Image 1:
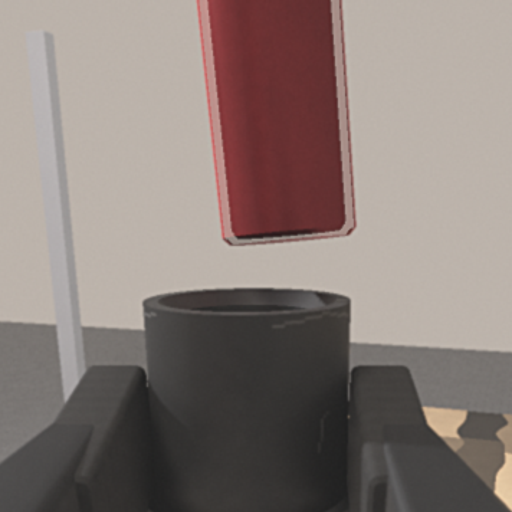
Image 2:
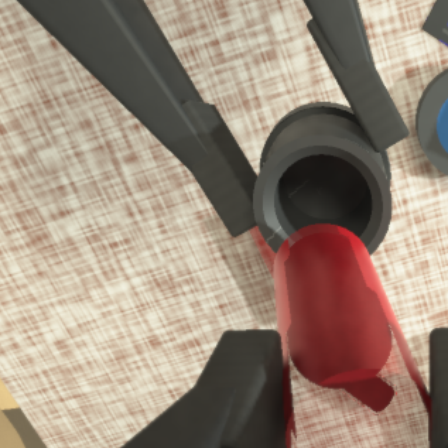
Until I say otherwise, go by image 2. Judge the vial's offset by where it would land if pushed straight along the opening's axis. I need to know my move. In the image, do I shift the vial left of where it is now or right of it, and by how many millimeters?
Left of it, 1 mm

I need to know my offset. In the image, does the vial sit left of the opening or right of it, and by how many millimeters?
Right of it, 1 mm

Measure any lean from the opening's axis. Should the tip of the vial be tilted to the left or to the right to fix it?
The tip should be tilted to the right.

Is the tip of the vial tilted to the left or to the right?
The tip is tilted to the left.

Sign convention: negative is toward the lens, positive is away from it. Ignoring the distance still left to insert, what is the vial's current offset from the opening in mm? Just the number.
10

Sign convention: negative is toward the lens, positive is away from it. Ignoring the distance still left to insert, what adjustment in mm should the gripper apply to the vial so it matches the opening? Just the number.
-10
